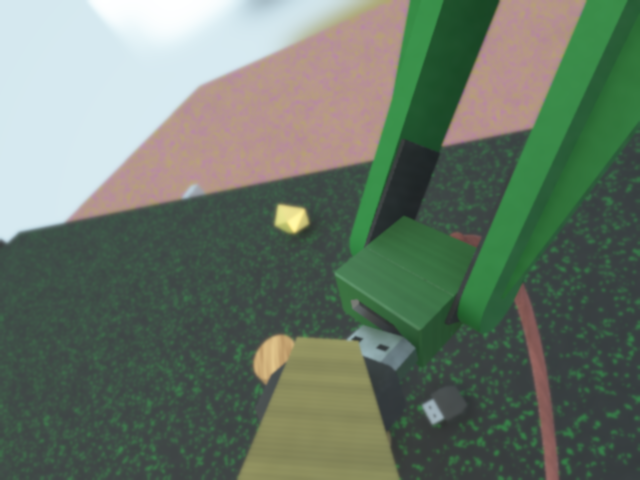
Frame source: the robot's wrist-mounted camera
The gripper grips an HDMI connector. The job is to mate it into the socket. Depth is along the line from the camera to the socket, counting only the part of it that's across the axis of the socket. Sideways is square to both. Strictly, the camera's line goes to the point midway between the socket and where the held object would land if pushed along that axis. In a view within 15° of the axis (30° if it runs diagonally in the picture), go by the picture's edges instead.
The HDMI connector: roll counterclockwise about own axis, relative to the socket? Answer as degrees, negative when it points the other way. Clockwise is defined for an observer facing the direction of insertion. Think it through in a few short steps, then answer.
Across its tip, its midline runs from (358, 331) to (416, 349)
Matched to the socket, that would run from (357, 322) to (417, 358)
So it's rolled about 18° counterclockwise
Answer: 18
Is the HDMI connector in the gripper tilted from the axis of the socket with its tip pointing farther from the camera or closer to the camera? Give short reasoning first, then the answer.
Tip at (385, 339)
10 mm back along its center line: (353, 372)
If it were straight, that would be at (349, 375)
The difference has a component of 3.1 px closer to the camera
At about 1.44 px/mm, that's 3.1 / 1.44 = 2.2 mm
Its rear end leans asin(2.2 / 10) = 13° that way, so its tip points farther from the camera
Answer: Farther
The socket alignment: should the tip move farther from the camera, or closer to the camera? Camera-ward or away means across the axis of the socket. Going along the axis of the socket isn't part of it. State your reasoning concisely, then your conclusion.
Tip at (385, 339), socket at (375, 319)
Gap along the axis ≈ 2.8 mm
Pushed straight in, it lands at (394, 330)
Its miss has a component of 6.1 px closer to the camera
Scale that way ≈ 1.95 px/mm
Offset = 6.1 / 1.95 = 3.1 mm
Answer: Farther
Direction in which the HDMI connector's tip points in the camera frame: [0.68, -0.43, 0.59]
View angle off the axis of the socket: 67°
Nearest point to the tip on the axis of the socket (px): (366, 327)
